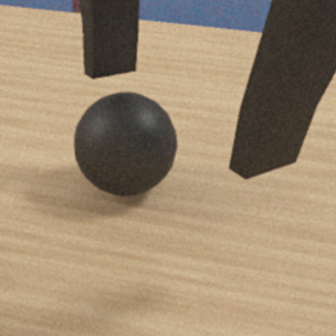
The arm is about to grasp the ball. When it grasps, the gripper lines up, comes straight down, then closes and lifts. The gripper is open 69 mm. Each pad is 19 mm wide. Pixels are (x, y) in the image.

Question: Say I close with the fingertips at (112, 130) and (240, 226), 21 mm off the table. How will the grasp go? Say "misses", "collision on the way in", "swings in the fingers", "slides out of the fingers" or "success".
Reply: collision on the way in
